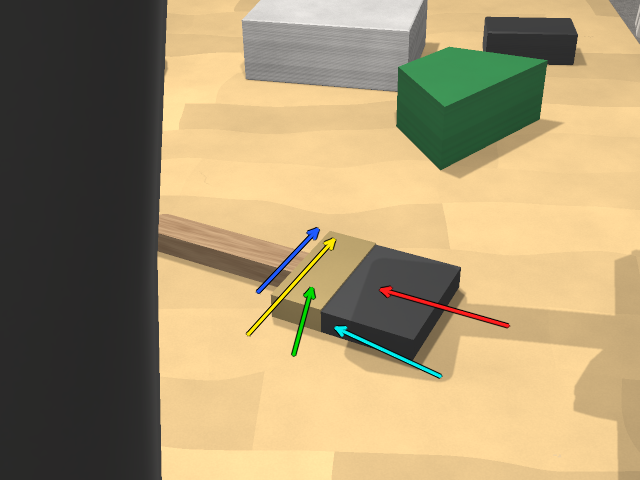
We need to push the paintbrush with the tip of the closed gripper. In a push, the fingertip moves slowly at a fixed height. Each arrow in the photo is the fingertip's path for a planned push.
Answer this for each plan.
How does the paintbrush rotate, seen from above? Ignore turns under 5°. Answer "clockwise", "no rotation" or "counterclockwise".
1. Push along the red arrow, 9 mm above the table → no rotation
